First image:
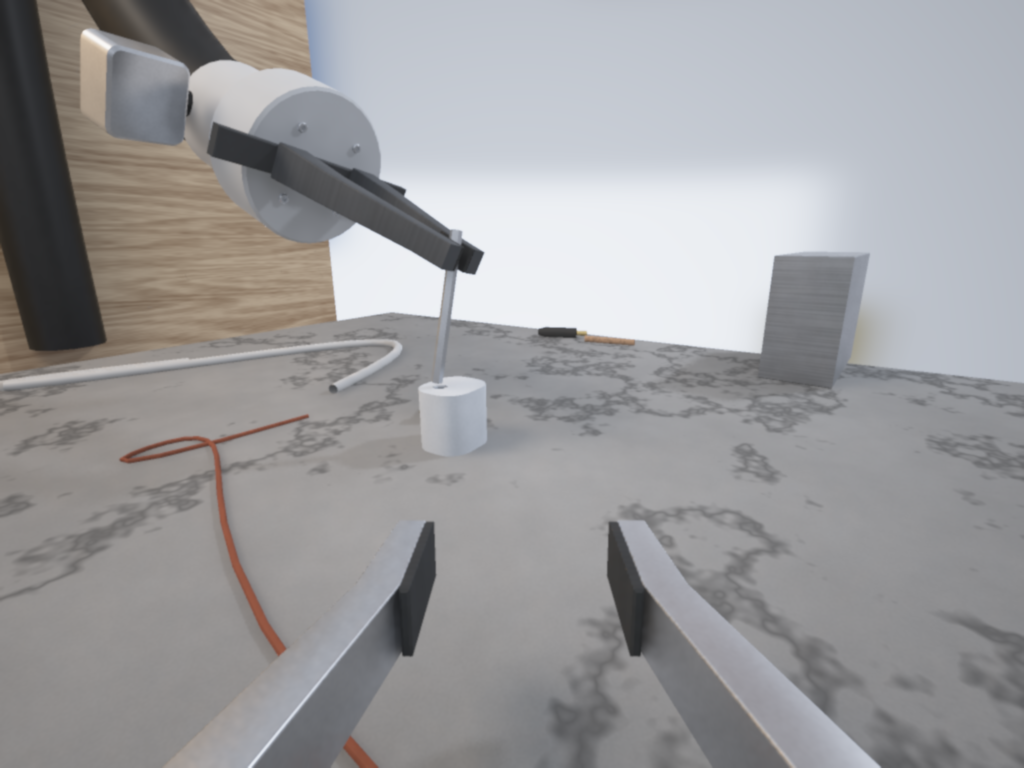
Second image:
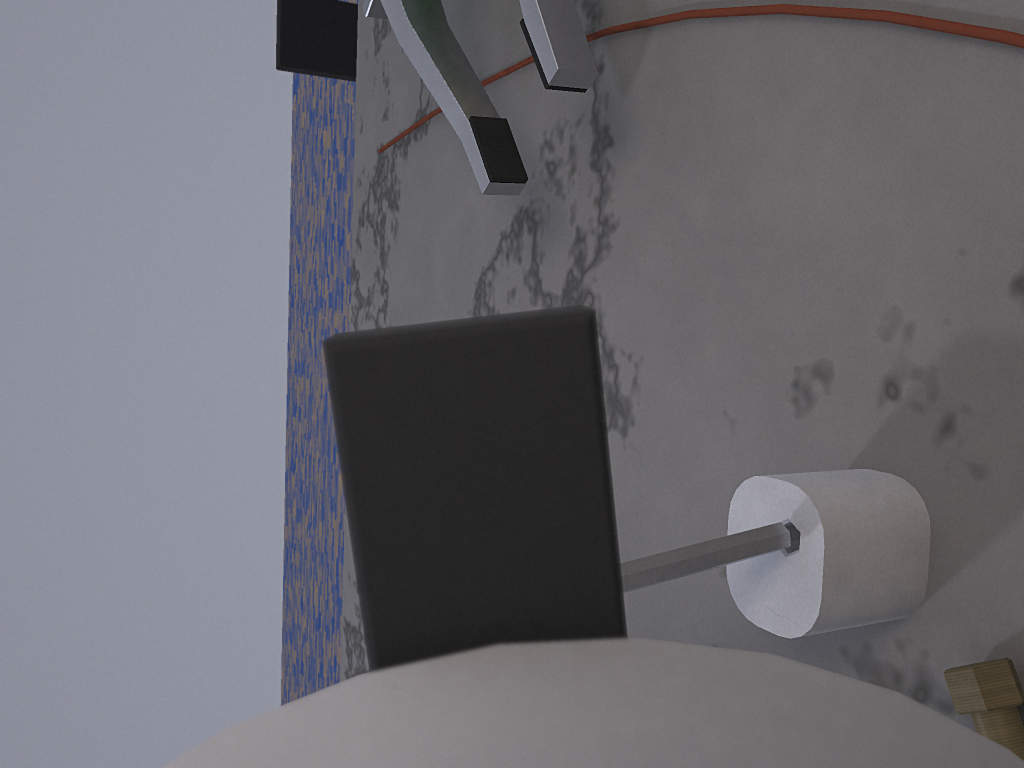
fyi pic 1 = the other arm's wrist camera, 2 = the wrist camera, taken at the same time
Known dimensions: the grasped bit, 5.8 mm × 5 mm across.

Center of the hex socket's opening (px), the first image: [440, 386]
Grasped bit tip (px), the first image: [436, 382]
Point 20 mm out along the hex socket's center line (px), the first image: [438, 346]
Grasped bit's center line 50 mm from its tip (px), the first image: [450, 278]
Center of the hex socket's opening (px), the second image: [787, 538]
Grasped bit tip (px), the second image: [783, 535]
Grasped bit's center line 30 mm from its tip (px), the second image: [652, 570]
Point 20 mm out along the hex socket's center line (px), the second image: [708, 547]
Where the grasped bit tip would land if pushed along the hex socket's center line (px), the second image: [791, 534]
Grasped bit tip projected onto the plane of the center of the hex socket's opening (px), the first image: [436, 386]
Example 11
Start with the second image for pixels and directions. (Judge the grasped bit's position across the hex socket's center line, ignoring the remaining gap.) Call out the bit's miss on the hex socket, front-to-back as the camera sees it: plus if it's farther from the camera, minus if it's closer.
-1.5 mm
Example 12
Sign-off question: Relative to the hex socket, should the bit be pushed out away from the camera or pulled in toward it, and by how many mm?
Out away from the camera, 1.5 mm
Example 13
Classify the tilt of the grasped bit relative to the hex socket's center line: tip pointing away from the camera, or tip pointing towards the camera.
Towards
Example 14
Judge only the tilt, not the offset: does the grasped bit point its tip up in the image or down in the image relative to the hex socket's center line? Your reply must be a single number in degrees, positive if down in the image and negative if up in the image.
-7
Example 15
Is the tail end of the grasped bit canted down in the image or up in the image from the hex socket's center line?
Down
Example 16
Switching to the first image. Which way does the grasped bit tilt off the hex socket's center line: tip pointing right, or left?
Left
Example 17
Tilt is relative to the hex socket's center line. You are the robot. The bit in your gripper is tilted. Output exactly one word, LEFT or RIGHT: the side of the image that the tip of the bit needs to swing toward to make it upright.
RIGHT
